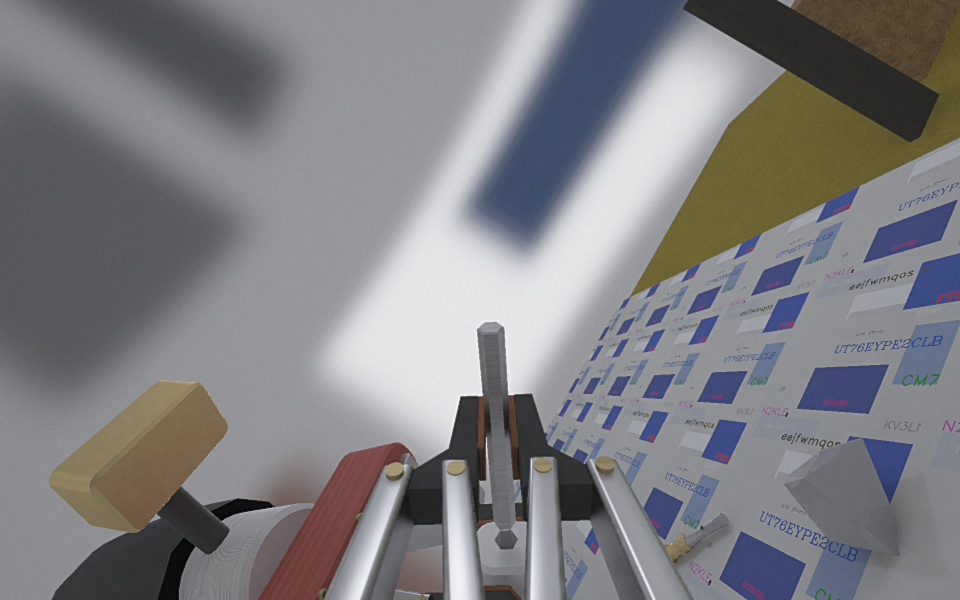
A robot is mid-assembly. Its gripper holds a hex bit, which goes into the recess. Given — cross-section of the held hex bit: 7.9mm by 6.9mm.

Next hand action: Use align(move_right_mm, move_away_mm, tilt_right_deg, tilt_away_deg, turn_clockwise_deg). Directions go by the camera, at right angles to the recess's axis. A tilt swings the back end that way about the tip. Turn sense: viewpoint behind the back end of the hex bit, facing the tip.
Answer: align(0.0, -0.3, 0, 0, 0)
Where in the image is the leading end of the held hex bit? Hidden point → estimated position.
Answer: (504, 521)
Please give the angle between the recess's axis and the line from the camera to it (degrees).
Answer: 36
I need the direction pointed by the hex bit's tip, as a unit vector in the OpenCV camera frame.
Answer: [0.07, 0.90, 0.43]
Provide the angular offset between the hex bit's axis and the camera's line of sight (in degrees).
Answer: 37
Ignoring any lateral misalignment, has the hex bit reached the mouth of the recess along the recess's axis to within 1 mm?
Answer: No
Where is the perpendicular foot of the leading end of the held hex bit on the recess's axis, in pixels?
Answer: (505, 522)
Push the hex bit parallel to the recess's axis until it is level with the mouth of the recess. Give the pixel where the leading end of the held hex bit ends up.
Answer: (506, 538)
